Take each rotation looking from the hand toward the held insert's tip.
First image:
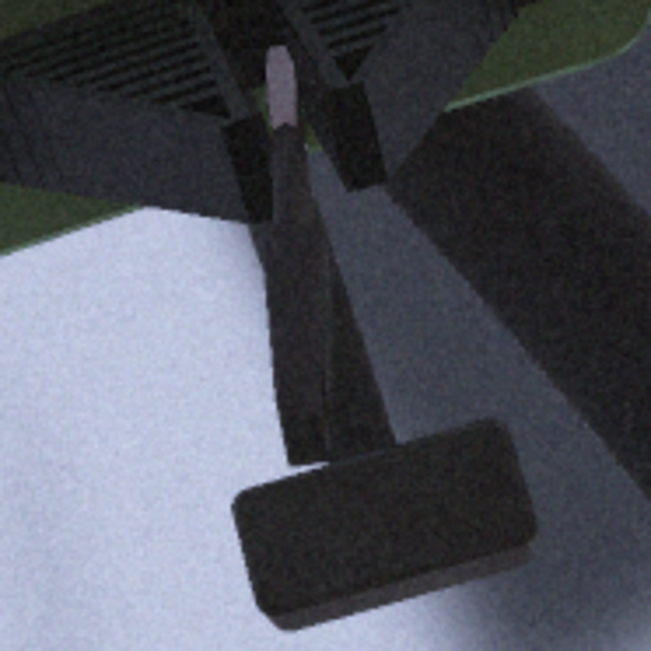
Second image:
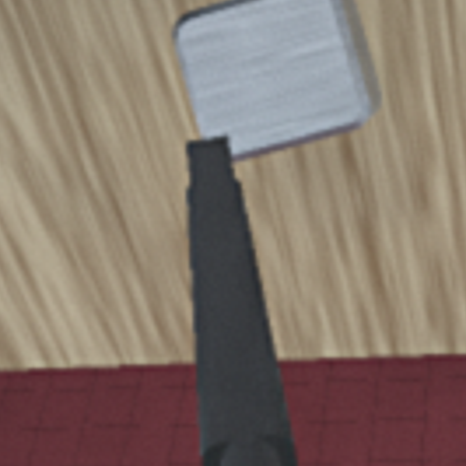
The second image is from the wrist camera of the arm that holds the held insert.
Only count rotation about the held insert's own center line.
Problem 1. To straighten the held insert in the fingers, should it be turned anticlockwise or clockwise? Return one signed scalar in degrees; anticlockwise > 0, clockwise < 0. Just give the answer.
-5
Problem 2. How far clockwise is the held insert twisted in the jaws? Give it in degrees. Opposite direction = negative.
-5
